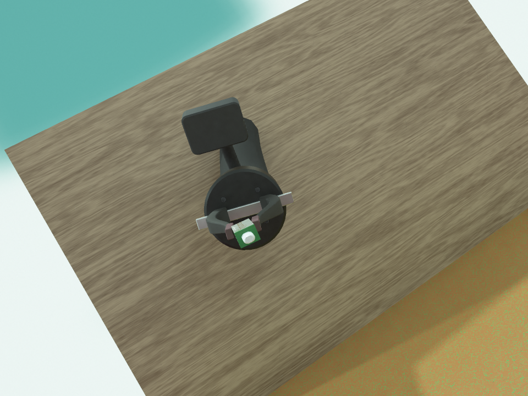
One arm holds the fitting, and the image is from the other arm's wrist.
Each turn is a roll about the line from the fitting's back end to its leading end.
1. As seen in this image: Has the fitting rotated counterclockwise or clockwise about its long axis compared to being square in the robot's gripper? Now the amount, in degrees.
Counterclockwise, 8°
